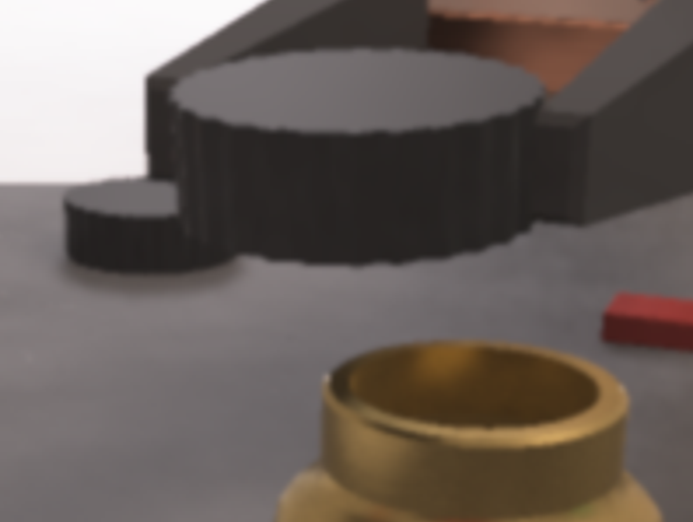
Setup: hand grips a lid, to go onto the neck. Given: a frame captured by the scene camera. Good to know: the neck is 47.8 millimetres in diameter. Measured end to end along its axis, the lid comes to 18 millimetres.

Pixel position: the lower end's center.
(360, 210)

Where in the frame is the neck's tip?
(474, 385)

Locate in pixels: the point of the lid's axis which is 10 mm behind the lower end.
(359, 143)

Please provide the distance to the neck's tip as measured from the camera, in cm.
27.4 cm

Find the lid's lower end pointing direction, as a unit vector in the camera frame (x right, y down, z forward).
[0.01, 0.92, 0.40]

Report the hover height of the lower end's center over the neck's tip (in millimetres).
28.9

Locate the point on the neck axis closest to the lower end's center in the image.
(482, 202)

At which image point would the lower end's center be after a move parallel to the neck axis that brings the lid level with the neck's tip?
(357, 396)

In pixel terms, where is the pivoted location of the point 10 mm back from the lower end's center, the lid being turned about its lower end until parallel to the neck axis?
(361, 142)

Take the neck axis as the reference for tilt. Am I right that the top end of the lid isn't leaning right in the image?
Yes

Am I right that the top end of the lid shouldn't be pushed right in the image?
No

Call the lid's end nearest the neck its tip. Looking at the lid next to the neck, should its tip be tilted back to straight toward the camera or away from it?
Its tip should be tilted back toward the camera.

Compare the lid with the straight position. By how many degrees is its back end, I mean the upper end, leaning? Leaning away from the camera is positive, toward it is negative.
-3°

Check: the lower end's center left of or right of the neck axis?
left

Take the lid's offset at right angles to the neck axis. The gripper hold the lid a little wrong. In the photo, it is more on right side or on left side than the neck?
Left side

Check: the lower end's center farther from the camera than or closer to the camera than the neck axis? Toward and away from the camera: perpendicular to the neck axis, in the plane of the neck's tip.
closer

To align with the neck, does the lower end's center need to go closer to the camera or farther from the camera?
farther
